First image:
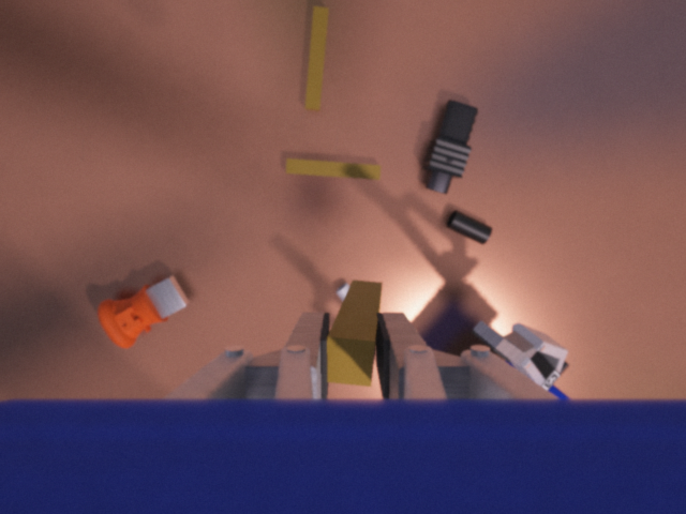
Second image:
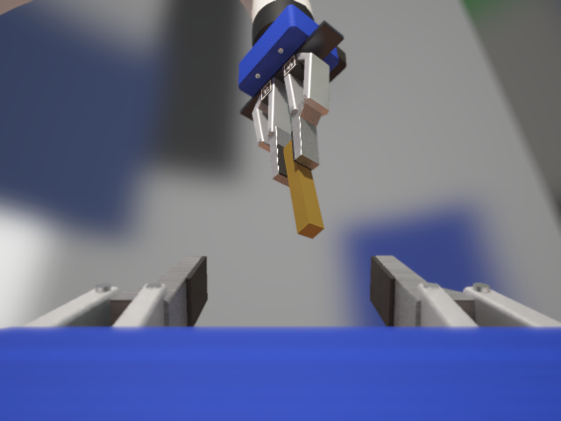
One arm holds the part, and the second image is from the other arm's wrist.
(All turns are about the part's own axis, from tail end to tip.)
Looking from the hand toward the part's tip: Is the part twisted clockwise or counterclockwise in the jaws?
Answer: Clockwise
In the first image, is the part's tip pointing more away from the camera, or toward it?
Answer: Away
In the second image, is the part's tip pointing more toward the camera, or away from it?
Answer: Toward
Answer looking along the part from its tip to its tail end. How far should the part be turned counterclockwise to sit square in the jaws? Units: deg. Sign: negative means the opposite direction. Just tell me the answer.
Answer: -4
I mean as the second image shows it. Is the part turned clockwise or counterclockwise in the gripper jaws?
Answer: Counterclockwise
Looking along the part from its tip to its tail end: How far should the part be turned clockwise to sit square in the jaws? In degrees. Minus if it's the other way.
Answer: 4
